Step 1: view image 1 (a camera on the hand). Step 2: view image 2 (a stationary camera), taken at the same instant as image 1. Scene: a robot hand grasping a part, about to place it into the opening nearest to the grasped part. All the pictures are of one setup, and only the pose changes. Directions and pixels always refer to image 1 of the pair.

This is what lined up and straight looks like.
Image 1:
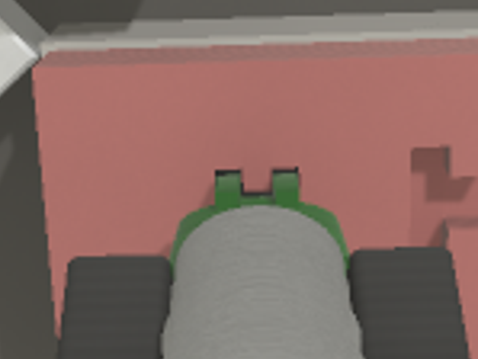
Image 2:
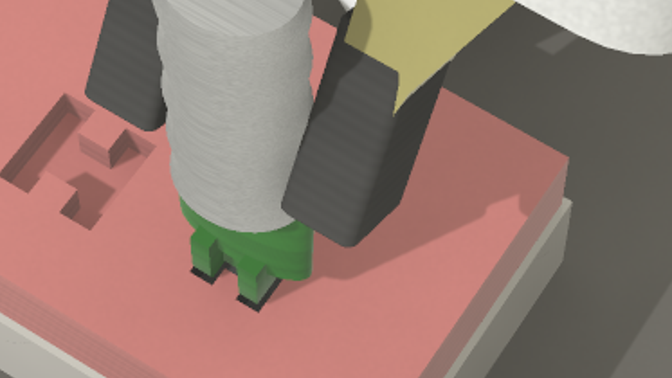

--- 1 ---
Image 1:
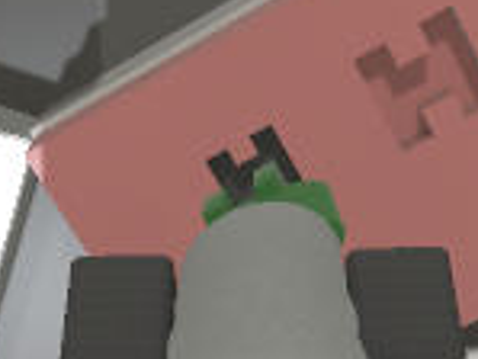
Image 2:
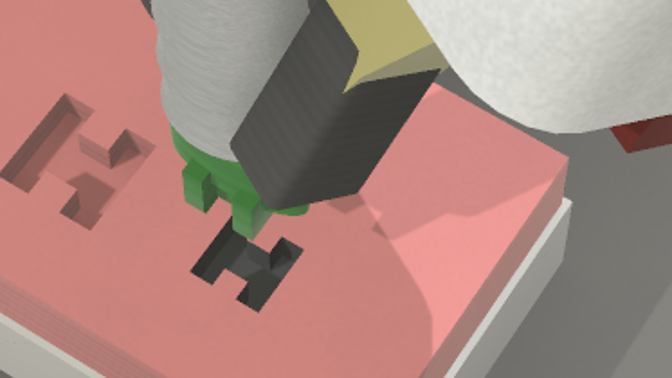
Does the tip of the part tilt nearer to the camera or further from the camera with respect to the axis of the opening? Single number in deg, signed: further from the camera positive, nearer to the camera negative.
0
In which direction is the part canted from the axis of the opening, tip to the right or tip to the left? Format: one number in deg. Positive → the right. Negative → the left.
0

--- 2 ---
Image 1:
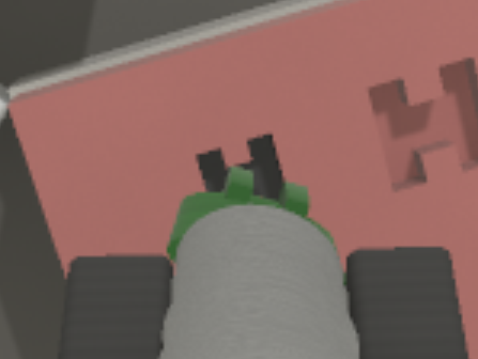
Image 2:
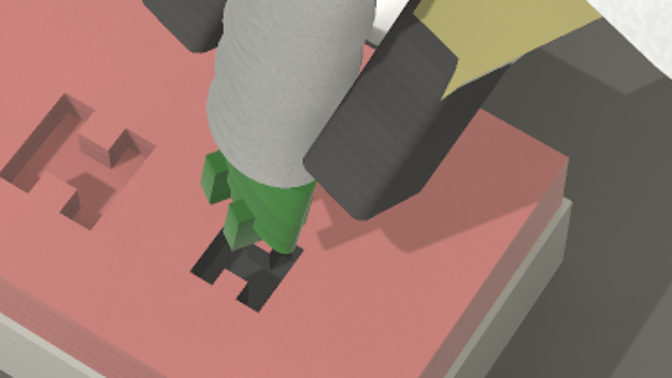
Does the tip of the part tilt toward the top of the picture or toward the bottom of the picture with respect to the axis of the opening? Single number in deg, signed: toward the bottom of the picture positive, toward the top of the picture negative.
-5
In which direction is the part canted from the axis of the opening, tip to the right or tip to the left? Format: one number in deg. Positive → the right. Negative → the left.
5

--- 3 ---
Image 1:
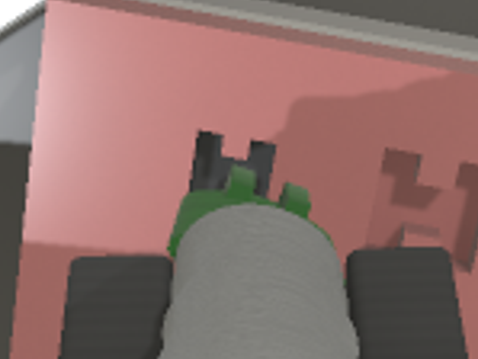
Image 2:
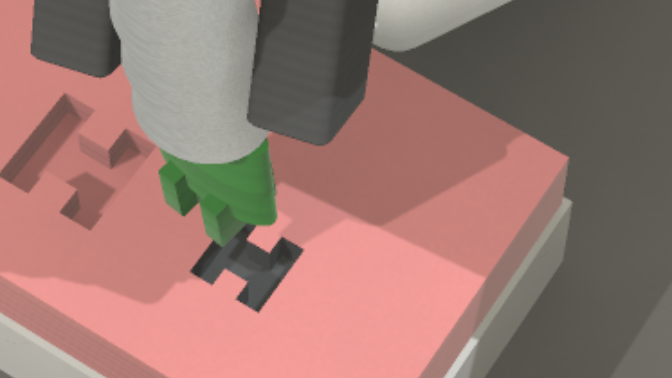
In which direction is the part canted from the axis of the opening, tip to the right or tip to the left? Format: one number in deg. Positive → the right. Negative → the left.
-5

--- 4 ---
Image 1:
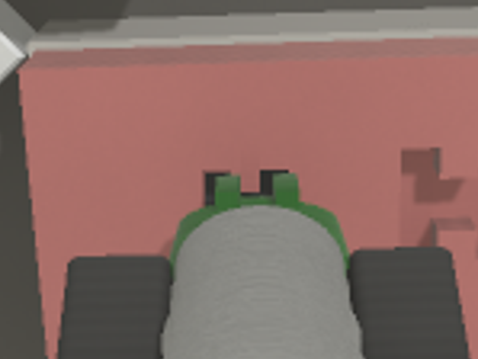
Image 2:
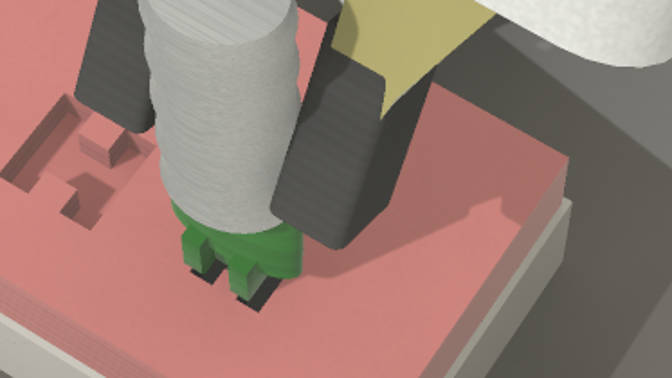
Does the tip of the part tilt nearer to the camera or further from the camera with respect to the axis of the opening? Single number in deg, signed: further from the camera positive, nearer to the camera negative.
1
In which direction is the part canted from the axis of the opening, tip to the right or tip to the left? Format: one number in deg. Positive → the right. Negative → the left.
0
